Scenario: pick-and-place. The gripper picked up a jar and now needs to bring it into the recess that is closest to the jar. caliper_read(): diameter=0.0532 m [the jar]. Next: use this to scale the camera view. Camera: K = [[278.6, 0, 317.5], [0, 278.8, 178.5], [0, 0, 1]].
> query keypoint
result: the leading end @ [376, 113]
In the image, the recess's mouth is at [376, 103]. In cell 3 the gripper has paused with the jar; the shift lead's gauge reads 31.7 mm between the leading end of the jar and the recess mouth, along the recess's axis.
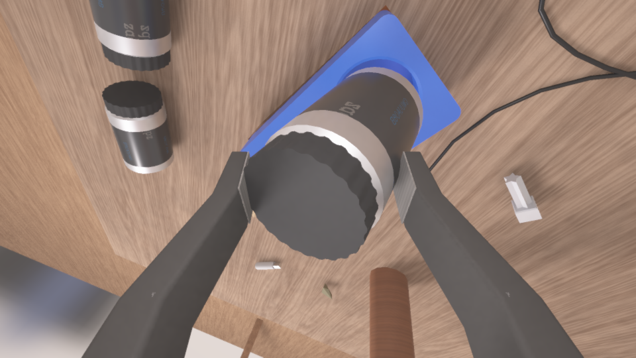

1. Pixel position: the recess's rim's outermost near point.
[371, 60]

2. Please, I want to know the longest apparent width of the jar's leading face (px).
84 px

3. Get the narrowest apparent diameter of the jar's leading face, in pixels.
78 px

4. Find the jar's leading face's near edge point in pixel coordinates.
[371, 70]

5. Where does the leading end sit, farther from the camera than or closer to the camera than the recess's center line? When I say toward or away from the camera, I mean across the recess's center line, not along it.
Closer

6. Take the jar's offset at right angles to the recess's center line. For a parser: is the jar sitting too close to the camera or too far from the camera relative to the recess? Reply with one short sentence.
It is too close to the camera.

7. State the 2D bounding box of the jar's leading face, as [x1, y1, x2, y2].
[338, 70, 419, 150]

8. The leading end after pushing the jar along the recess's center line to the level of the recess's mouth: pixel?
[374, 96]

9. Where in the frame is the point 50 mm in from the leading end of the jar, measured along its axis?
[343, 155]

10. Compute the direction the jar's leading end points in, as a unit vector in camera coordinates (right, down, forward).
[0.45, -0.55, 0.70]

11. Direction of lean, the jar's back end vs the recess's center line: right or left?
Left

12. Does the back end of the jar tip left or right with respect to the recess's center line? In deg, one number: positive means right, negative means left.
-19

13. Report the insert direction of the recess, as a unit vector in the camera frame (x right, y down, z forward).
[0.13, -0.55, 0.82]
